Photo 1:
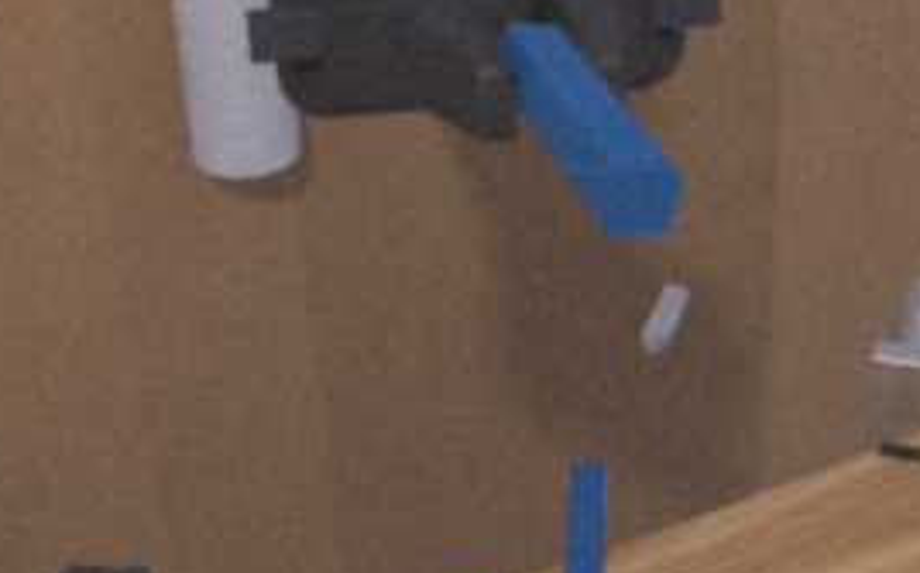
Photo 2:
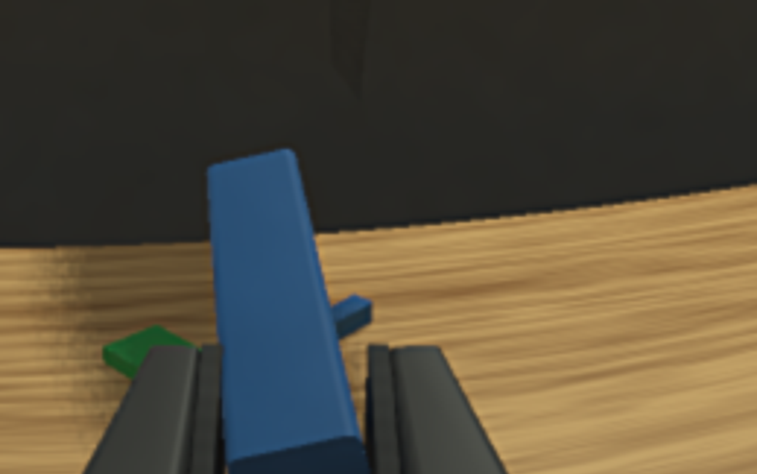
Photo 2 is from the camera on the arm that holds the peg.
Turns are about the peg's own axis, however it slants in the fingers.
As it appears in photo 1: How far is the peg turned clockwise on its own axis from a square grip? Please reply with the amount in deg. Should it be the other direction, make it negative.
+12.0
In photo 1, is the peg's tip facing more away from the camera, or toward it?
toward
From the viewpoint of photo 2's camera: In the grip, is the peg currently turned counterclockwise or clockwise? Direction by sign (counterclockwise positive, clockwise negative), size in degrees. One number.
+12.0
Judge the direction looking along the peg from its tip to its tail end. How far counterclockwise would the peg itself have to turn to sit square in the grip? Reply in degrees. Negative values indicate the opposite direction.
+12.0
